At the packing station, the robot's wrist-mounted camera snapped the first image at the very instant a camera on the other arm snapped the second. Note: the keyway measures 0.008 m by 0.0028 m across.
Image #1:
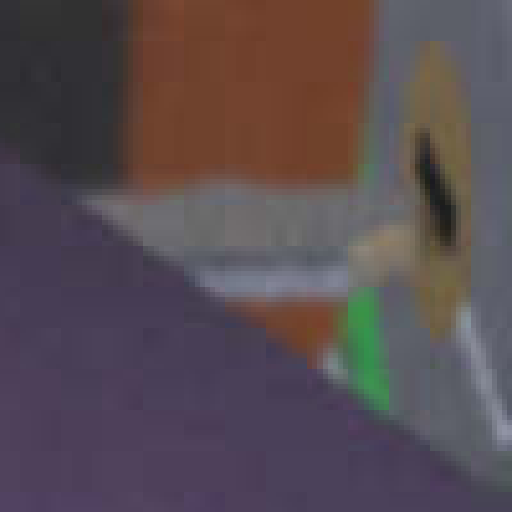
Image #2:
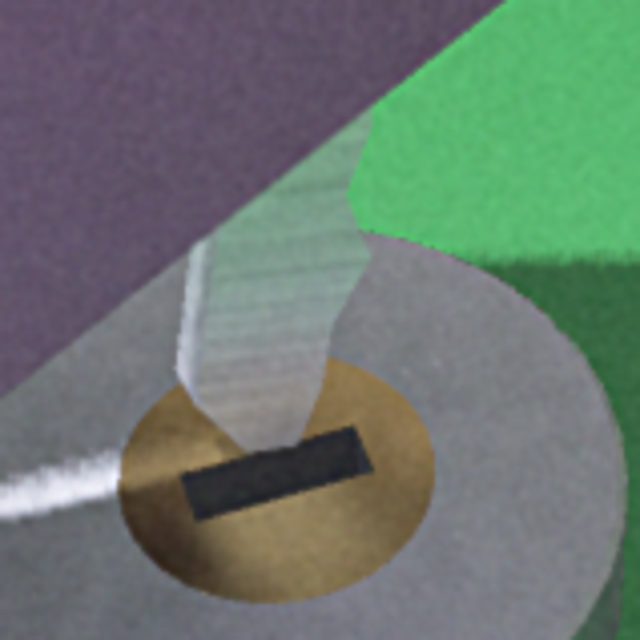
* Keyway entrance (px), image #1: x=436, y=190
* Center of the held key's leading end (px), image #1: x=418, y=227
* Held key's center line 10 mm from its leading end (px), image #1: x=209, y=234
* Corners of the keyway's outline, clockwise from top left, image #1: x=421, y=119, x=459, y=210, x=451, y=264, x=415, y=171
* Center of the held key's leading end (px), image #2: x=262, y=431
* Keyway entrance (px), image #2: x=276, y=473
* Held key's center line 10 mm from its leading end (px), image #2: x=291, y=240
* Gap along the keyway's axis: 1 mm
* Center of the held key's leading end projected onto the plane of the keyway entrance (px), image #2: x=263, y=440
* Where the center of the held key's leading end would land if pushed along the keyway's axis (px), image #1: x=431, y=226
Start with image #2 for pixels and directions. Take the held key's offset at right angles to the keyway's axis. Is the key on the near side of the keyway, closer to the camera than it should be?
No
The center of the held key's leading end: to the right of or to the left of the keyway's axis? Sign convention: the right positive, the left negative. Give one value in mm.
0
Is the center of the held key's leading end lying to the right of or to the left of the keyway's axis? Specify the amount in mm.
0 mm
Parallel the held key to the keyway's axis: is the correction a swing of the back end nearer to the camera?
Yes
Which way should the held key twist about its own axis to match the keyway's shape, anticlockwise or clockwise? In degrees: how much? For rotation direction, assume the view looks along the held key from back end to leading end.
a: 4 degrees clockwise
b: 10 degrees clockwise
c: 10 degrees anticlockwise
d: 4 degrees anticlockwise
a
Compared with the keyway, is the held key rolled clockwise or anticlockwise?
Anticlockwise
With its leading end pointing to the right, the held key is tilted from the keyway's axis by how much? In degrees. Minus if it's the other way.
-12
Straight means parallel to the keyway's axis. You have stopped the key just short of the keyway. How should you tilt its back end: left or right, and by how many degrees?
Left, 12°
